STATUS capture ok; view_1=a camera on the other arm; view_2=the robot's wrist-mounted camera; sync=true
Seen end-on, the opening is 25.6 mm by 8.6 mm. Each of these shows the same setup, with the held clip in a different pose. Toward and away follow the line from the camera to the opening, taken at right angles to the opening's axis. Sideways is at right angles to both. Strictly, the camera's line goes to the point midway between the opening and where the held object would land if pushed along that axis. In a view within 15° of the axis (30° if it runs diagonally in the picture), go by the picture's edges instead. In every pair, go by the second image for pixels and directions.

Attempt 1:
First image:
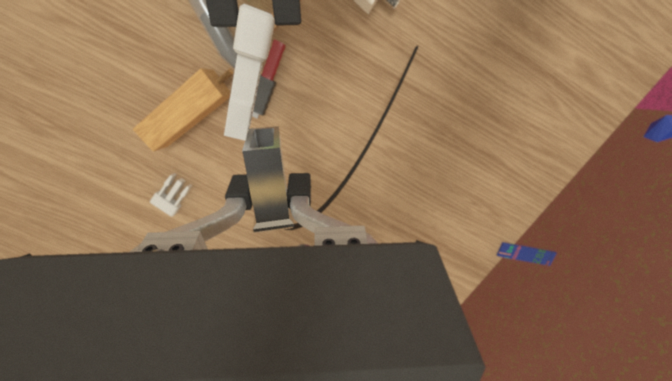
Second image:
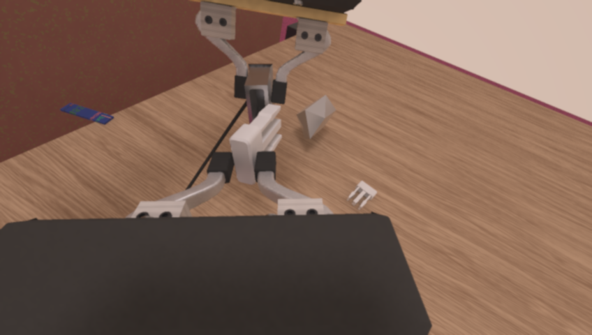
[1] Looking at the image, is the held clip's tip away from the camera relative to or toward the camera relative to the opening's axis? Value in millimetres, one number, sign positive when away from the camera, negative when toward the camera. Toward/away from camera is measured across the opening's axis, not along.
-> 5.6

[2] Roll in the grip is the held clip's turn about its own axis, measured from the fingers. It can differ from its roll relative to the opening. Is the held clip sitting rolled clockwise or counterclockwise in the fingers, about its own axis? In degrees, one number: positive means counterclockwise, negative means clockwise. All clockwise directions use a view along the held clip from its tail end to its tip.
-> 0.0

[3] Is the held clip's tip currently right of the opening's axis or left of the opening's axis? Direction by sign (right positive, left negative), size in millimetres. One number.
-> 11.1

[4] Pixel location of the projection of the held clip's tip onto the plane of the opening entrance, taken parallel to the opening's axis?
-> (275, 120)

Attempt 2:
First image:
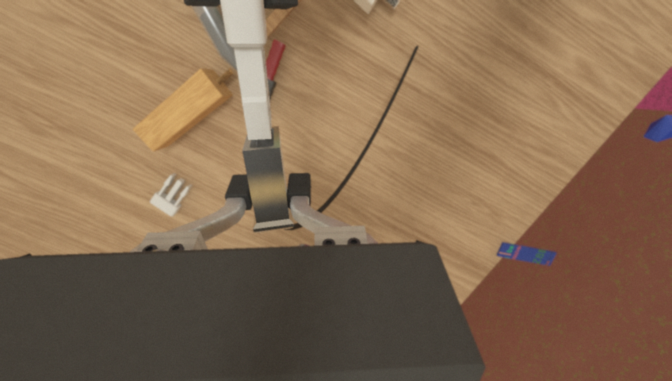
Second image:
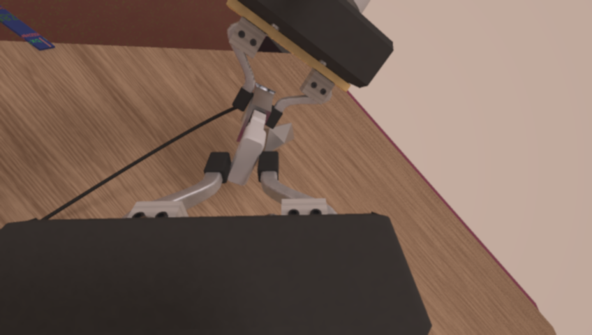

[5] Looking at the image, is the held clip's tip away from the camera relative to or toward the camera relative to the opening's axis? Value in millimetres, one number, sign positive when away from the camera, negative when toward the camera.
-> -2.2

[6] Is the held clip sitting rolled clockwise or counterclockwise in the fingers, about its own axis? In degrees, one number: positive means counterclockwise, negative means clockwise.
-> -26.5

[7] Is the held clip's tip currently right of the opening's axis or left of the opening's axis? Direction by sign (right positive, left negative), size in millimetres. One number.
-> 0.4

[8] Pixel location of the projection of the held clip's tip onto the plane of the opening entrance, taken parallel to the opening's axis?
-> (254, 124)

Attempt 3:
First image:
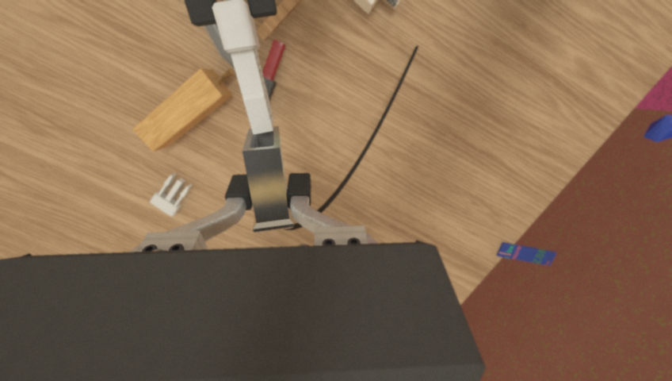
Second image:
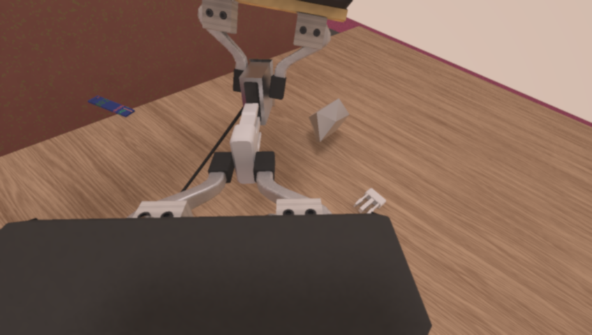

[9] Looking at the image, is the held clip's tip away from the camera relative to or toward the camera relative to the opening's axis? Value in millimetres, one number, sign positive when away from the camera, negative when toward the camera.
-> 9.8

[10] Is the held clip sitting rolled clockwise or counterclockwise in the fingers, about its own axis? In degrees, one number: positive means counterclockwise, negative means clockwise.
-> 0.0

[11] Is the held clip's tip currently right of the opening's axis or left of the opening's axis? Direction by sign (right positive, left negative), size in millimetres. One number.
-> 4.6

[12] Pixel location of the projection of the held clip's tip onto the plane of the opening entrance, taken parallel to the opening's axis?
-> (254, 118)

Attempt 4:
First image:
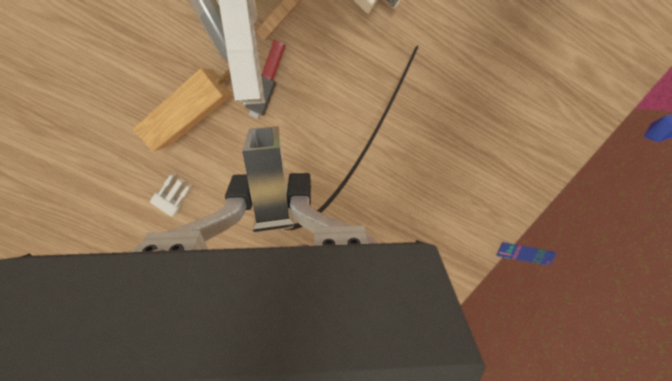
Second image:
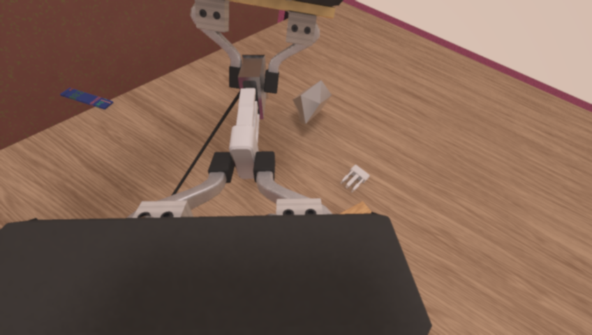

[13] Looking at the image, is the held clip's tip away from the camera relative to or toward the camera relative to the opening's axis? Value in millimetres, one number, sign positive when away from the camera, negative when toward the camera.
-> -5.5

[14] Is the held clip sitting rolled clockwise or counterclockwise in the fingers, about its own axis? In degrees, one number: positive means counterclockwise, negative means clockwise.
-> 0.0

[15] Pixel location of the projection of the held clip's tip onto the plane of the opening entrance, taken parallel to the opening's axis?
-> (253, 91)

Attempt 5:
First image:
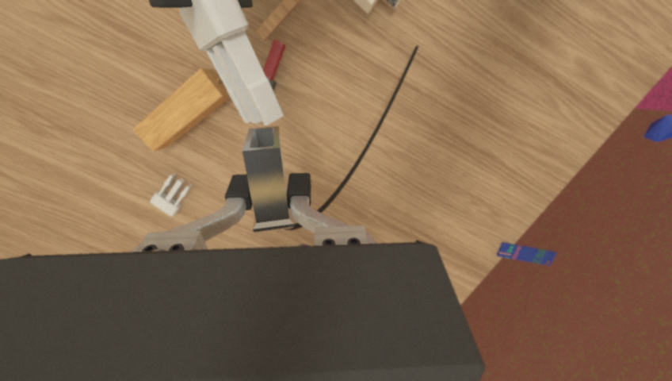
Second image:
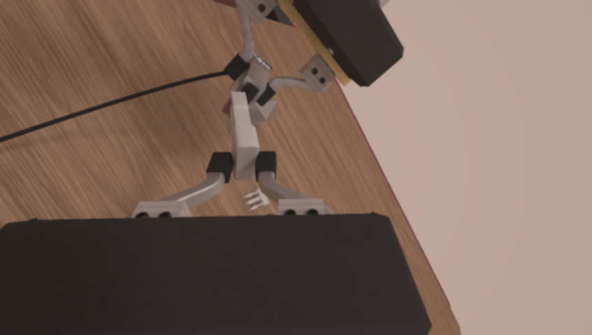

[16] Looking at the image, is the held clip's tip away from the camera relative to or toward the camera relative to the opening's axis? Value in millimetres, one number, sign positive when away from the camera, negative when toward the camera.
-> 2.1

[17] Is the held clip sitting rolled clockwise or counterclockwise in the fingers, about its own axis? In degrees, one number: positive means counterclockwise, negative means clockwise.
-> -13.2

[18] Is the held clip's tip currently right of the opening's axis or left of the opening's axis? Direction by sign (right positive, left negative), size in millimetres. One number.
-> -1.6

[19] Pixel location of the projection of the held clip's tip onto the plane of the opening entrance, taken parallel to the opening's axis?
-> (238, 102)

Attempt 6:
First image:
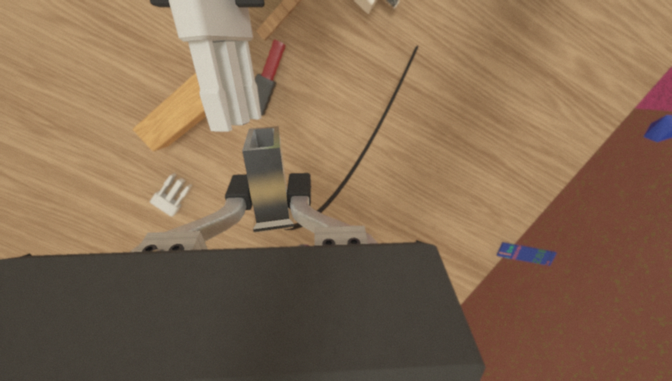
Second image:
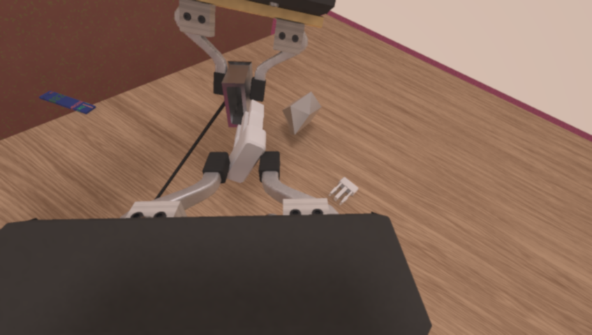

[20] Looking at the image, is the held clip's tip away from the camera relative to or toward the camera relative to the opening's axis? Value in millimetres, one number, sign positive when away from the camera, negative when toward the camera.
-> 1.2

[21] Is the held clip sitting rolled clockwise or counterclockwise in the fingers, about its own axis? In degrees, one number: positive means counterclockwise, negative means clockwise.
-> -31.4

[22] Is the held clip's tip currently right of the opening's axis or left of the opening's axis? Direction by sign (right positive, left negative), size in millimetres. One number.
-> 9.8

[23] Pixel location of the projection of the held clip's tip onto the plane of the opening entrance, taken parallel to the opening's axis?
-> (250, 112)
